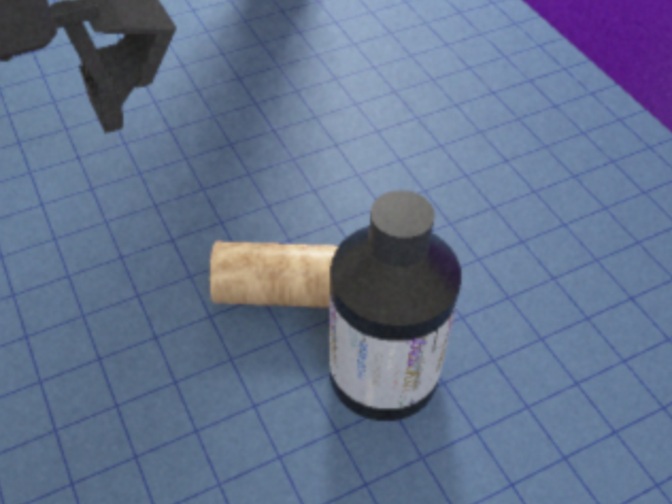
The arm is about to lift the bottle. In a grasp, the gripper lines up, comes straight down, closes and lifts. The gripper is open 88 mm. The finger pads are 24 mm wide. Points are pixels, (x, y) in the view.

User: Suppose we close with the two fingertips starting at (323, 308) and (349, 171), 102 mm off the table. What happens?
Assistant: It slips out as the fingers close.
